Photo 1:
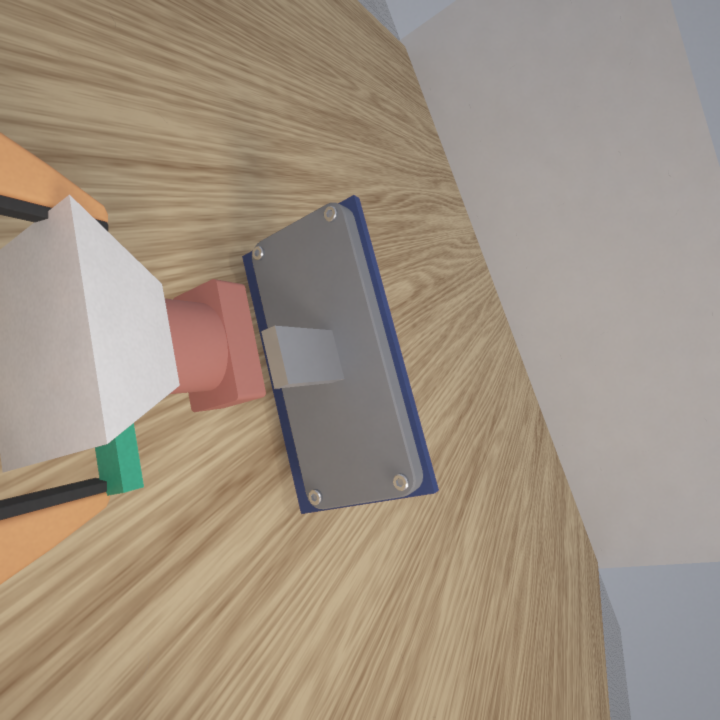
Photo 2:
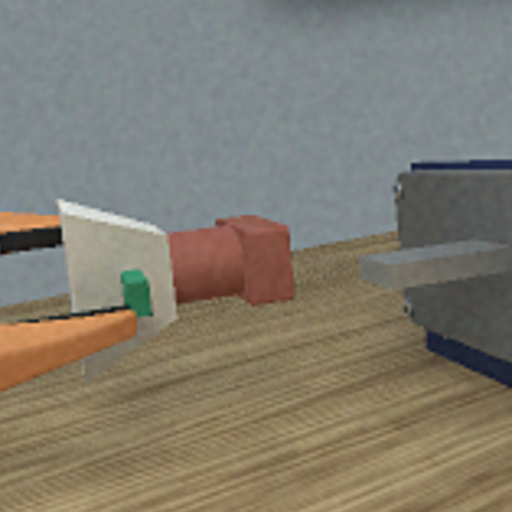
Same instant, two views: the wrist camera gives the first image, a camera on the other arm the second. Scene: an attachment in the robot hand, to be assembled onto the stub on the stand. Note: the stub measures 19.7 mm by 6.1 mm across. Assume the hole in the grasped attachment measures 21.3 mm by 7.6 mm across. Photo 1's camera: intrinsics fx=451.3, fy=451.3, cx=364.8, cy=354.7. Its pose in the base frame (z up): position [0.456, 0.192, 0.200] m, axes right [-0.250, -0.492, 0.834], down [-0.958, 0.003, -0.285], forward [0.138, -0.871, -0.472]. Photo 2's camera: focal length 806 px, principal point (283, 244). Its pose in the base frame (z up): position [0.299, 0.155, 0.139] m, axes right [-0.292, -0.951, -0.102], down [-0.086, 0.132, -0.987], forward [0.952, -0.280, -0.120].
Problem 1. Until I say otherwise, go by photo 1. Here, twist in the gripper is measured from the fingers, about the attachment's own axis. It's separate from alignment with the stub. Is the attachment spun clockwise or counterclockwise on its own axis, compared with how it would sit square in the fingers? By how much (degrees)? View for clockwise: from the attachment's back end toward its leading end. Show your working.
Across its leading end, its midline runs from (222, 293) to (243, 402)
Square in the fingers, that would run from (232, 290) to (233, 403)
So it's rolled about 14° counterclockwise
Final answer: counterclockwise, 14 deg
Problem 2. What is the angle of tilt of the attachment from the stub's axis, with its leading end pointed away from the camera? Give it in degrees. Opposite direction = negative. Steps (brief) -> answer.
If it were straight, the attachment would be seen about 46° from end-on
It's seen about 46° from end-on
Its back end leans 46 - 46 = 0°
Final answer: 0
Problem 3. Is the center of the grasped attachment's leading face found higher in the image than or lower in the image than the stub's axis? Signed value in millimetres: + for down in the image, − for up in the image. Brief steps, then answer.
Leading end at (233, 347), stub at (274, 357)
Gap along the axis ≈ 25.5 mm
Pushed straight on, it lands at (292, 348)
Its miss has a component of 9.2 px up in the image
Scale that way ≈ 3.1 px/mm
Offset = 9.2 / 3.1 = 3.0 mm
Final answer: -3.0
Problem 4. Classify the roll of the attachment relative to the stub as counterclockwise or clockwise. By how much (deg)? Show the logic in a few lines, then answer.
Across its leading end, its midline runs from (222, 293) to (243, 402)
Matched to the stub, that would run from (221, 293) to (245, 402)
So it's rolled about 2° clockwise
Final answer: clockwise, 2 deg
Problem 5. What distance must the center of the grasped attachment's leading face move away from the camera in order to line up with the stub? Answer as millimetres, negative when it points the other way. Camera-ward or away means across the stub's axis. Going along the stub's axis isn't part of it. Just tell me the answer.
7.5
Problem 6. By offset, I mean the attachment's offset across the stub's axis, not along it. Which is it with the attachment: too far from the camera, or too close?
Too close to the camera, 7.5 mm.
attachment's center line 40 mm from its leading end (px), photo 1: (77, 344)
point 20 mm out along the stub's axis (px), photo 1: (228, 357)
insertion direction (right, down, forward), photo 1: [0.49, 0.00, 0.87]
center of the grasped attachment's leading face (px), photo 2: (273, 254)
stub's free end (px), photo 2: (374, 272)
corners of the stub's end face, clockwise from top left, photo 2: (358, 256), (390, 264), (392, 290), (360, 279)
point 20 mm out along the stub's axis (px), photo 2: (298, 284)
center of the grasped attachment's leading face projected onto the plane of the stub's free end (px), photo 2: (370, 240)
